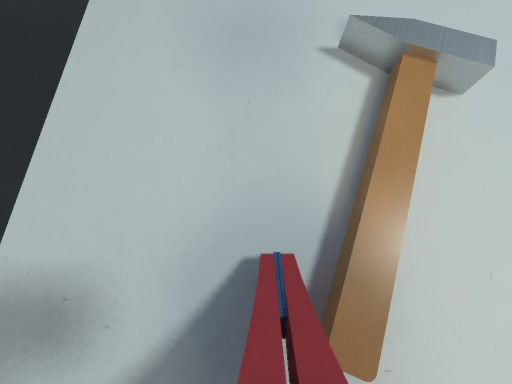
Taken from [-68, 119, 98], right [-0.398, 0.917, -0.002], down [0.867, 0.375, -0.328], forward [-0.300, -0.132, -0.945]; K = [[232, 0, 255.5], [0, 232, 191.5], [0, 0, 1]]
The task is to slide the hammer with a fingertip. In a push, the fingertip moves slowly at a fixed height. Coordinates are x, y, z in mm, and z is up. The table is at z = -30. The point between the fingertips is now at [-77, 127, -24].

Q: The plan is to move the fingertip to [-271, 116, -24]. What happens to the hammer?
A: It slides, and turns clockwise by about 30° (seen from above).

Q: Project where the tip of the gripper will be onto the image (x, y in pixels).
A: [357, 12]

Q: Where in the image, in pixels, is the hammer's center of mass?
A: [418, 66]

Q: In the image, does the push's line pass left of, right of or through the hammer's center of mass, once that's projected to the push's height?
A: Left of it

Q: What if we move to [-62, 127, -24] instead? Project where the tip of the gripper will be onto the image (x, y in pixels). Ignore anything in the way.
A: [265, 290]

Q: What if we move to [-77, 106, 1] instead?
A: [235, 239]
